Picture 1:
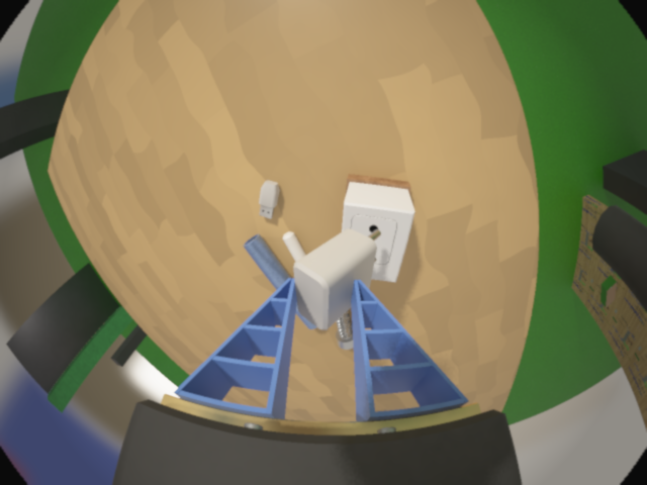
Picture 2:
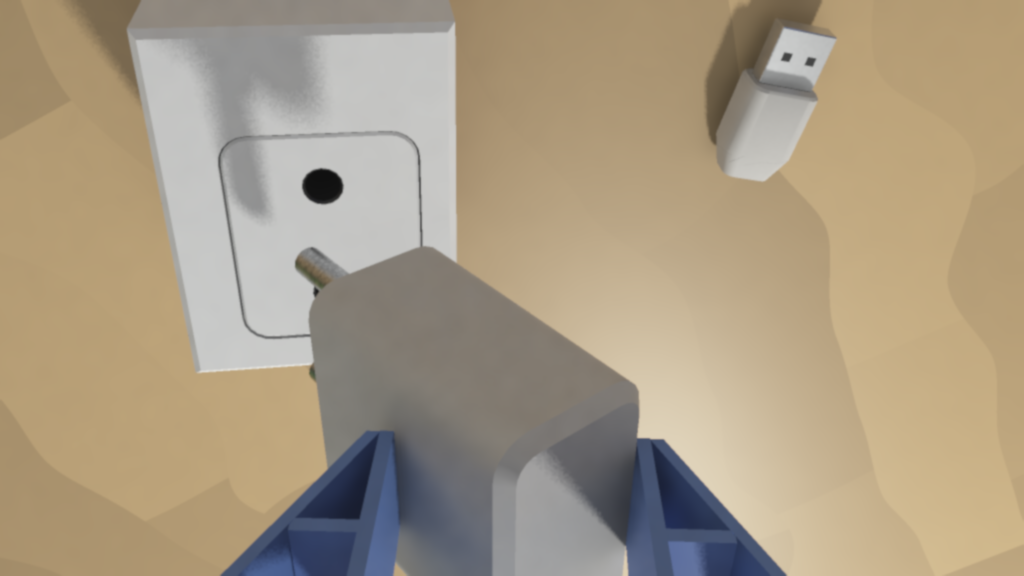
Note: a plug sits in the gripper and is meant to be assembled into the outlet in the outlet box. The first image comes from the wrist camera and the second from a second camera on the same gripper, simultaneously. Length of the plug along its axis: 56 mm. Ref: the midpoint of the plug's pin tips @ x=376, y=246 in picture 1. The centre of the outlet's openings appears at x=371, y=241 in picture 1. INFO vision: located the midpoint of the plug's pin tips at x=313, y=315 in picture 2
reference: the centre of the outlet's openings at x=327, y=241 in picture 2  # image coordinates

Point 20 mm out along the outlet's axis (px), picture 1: x=370, y=260
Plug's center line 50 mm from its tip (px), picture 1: x=318, y=293
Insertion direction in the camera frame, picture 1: [0.19, -0.56, 0.81]
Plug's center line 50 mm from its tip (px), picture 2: x=537, y=510
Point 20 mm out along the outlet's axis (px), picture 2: x=326, y=316
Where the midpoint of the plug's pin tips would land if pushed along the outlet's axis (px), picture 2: x=315, y=270
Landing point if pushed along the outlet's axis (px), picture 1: x=376, y=235

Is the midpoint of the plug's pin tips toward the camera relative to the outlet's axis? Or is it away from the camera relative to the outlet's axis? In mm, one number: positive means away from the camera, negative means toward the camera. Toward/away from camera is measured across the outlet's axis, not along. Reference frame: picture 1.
-5

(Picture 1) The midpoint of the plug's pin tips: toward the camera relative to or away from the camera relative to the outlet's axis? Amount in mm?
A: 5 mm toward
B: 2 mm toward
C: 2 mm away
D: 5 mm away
A

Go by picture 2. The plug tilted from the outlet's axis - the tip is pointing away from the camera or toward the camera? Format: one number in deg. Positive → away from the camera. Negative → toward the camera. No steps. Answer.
+5.3
